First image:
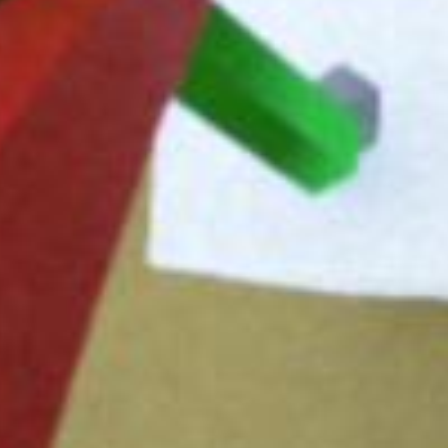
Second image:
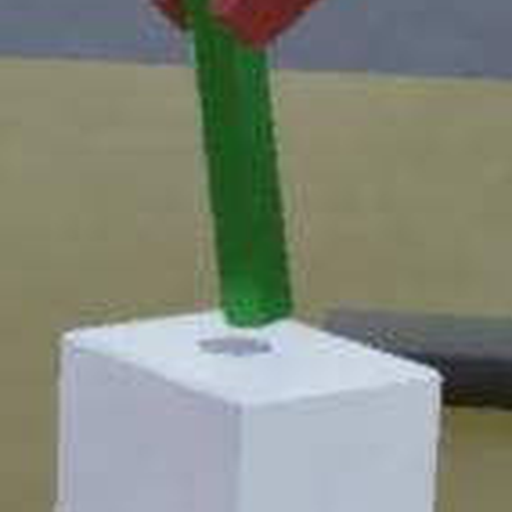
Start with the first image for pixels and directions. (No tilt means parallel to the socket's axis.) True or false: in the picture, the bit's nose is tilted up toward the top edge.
False
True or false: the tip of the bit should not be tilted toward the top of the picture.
False
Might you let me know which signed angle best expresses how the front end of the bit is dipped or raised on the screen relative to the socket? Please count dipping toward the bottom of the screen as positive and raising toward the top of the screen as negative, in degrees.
+10°
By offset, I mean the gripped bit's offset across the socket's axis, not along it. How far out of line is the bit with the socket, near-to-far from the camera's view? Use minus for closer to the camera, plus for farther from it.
-0.8 mm
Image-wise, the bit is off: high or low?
Low
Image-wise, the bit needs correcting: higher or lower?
Higher
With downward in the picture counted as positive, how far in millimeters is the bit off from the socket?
+2.4 mm
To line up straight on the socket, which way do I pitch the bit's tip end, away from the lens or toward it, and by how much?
Away from the lens, 2°
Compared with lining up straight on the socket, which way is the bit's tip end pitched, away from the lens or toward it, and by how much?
Toward the lens, 2°
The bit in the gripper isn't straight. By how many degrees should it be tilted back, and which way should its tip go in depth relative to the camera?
2°, tip away from the camera
